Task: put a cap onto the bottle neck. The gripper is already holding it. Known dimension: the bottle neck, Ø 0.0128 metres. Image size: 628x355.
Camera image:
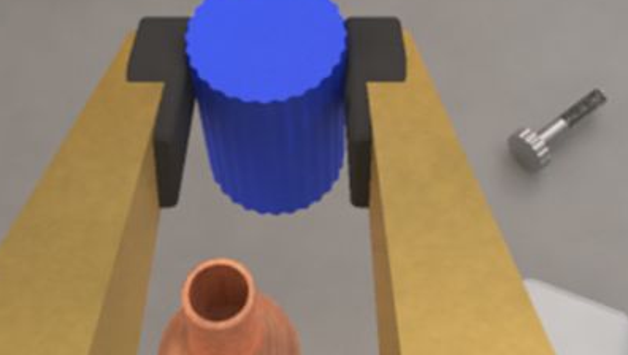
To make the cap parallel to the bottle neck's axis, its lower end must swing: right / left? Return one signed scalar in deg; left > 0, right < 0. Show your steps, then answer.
Lower end at [276, 153]
20 mm back along its center line: [269, 73]
If it were straight, that would be at [273, 69]
The difference has a component of 4.6 px left
At about 7.93 px/mm, that's 4.6 / 7.93 = 0.6 mm
Its rear end leans asin(0.6 / 20) = 2° that way, so its lower end points right
=> 2
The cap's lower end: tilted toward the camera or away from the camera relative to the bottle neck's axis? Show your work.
If it were straight, the cap would be seen about 32° from end-on
It's seen about 30° from end-on
Its rear end leans 32 - 30 = 2° toward the camera, so its lower end points away from the camera
=> away
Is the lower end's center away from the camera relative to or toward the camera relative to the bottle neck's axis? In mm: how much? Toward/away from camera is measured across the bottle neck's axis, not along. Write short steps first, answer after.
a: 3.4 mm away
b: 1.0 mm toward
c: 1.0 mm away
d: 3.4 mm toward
Lower end at [276, 153], bottle neck at [218, 292]
Gap along the axis ≈ 41.0 mm
Pushed straight on, it lands at [282, 278]
Its miss has a component of 5.6 px away from the camera
Scale that way ≈ 5.49 px/mm
Offset = 5.6 / 5.49 = 1.0 mm
=> c
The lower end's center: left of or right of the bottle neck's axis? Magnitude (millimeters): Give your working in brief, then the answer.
Lower end at [276, 153], bottle neck at [218, 292]
Gap along the axis ≈ 41.0 mm
Pushed straight on, it lands at [282, 278]
Its miss has a component of 64.4 px right
Scale that way ≈ 5.79 px/mm
Offset = 64.4 / 5.79 = 11.1 mm
=> 11.1 mm right
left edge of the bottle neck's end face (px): [181, 297]
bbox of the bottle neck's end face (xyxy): [181, 257, 255, 328]
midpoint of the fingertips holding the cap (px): [270, 48]
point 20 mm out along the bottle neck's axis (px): [210, 238]
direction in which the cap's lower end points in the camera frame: [0.02, 0.64, 0.77]
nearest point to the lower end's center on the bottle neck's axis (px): [199, 168]
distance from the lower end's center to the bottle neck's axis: 11.2 mm
